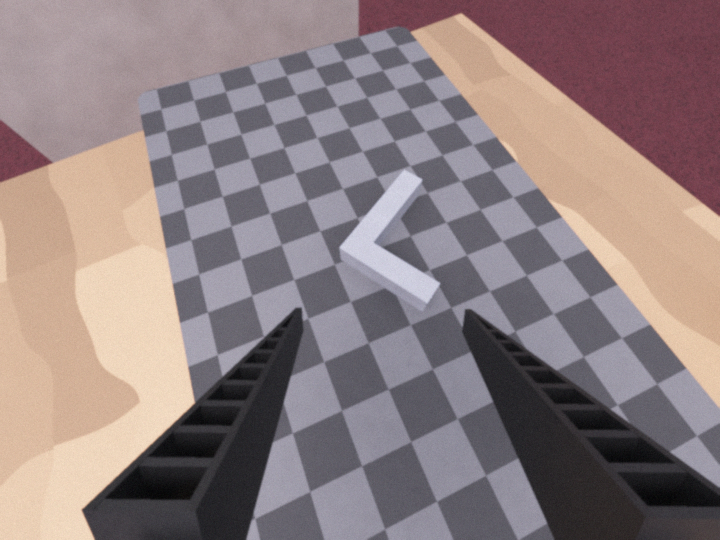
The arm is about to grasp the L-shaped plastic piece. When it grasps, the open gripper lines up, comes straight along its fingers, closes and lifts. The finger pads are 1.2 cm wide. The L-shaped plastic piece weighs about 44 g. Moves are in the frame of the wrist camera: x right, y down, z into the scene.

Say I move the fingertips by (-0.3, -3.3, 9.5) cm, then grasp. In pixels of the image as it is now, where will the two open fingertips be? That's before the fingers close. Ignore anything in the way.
(320, 256) and (419, 257)

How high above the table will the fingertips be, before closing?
0.3 cm

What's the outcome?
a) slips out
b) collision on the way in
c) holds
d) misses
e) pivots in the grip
b

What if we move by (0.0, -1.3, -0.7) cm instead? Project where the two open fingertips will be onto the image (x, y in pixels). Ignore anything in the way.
(299, 292) and (468, 294)

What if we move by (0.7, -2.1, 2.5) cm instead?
(324, 274) and (461, 275)
